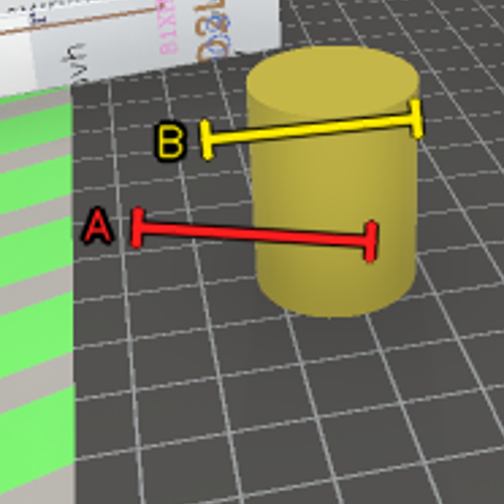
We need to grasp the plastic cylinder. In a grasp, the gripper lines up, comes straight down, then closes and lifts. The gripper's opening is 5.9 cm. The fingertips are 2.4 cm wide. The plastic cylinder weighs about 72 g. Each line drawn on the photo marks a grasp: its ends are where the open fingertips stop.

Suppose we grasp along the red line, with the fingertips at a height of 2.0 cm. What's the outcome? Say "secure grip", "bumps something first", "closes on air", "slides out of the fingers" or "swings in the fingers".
bumps something first
